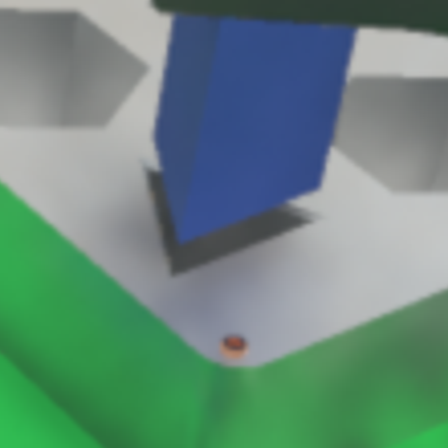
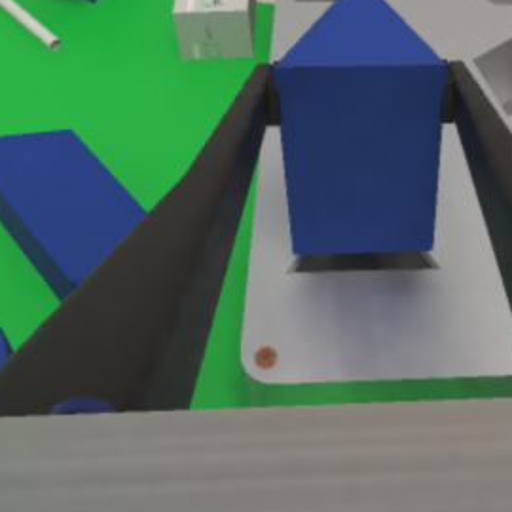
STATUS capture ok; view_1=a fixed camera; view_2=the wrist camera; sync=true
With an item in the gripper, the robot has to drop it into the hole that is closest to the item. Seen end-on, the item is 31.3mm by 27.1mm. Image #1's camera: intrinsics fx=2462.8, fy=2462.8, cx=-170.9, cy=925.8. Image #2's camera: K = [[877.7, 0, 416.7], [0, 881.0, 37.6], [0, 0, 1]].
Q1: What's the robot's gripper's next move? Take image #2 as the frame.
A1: It's lined up and straight, so push it straight in.
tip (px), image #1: (216,192)
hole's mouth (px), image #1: (212,216)
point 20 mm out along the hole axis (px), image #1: (232,113)
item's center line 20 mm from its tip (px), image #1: (237,88)
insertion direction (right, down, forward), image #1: [-0.05, 0.63, 0.78]
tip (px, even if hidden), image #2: (363,221)
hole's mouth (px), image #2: (363,234)
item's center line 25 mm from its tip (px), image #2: (362,149)
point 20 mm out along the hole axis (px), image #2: (362,179)
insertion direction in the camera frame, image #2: [-0.03, 0.75, 0.66]
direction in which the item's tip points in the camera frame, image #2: [-0.03, 0.75, 0.66]
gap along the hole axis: 5 mm
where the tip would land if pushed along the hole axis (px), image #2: (363,233)
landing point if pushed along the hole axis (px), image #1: (212,215)
